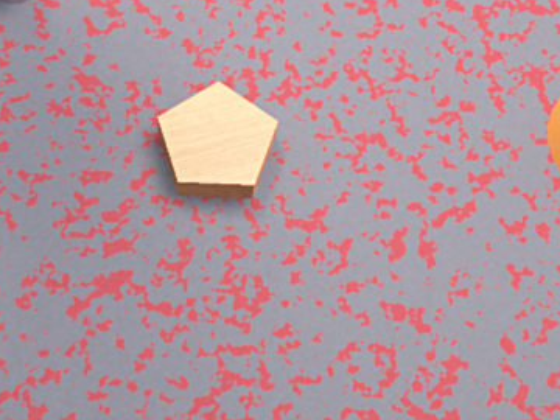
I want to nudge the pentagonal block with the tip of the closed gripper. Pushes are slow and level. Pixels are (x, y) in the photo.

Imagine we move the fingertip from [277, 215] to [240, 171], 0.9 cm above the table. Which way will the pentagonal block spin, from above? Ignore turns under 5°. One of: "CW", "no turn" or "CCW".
no turn
